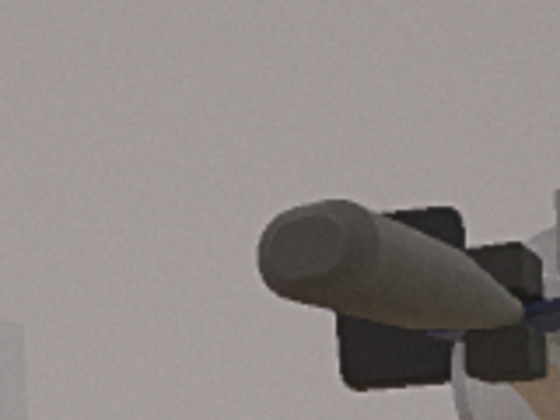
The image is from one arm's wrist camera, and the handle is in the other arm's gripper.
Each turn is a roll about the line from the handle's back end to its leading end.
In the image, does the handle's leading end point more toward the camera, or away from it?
Toward
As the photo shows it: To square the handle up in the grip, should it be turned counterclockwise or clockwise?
Clockwise
